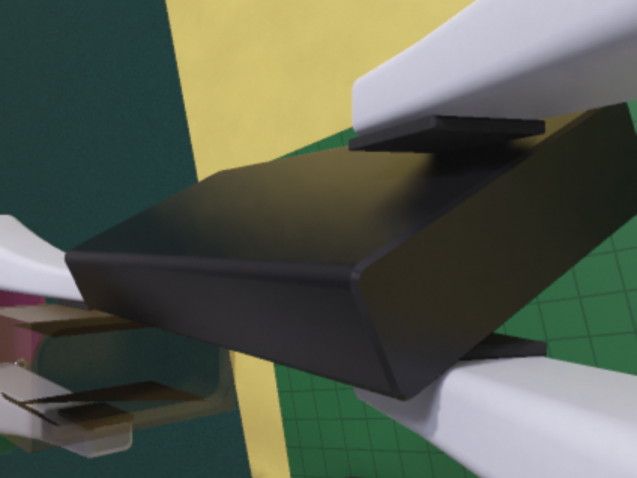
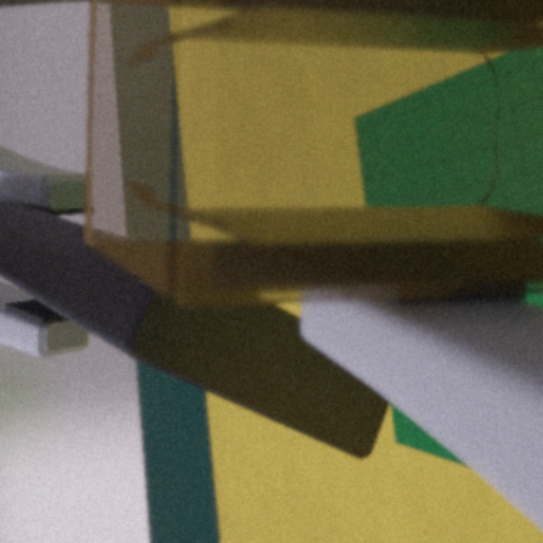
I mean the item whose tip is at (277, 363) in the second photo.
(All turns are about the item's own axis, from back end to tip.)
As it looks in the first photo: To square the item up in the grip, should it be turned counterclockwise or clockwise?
clockwise
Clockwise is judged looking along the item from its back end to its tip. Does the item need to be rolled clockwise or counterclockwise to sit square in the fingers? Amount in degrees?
clockwise, 26°
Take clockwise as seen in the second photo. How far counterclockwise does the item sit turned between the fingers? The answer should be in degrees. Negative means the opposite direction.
-26
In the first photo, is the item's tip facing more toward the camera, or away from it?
away
